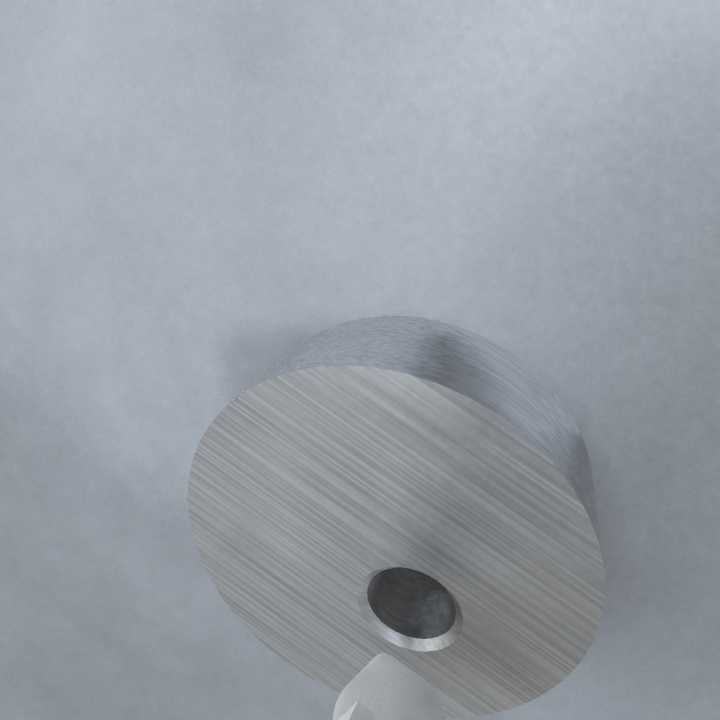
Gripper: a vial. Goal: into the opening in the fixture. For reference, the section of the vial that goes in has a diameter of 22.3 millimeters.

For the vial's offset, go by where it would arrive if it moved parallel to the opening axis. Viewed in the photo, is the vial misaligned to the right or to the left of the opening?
Left
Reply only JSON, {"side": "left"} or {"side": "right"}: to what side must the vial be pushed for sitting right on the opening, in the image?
{"side": "right"}
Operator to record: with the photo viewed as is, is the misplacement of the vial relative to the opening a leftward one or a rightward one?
Leftward
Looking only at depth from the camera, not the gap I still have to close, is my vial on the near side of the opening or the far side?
It's on the far side.
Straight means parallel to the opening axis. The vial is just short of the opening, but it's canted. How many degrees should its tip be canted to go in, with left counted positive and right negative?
-12°
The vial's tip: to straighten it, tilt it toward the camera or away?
Toward, by 26°.
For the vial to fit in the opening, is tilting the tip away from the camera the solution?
No
